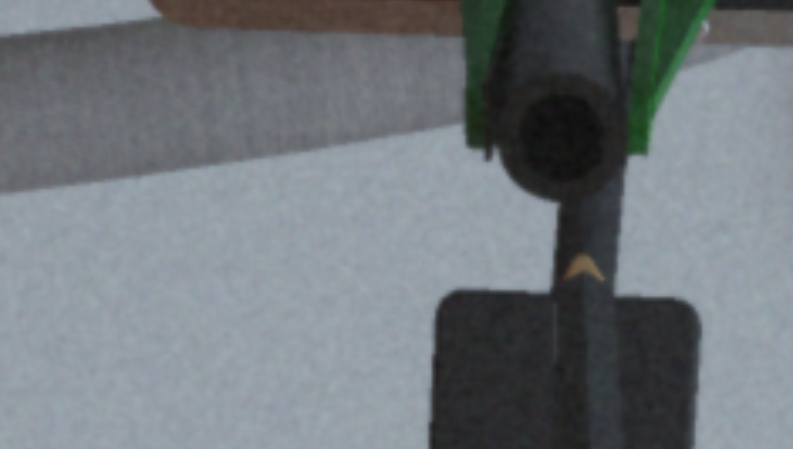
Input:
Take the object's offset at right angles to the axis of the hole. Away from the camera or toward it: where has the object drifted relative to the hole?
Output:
Away from it
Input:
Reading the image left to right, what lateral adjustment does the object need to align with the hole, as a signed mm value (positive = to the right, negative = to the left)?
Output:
-2 mm
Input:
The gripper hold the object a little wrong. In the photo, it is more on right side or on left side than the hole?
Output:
Right side
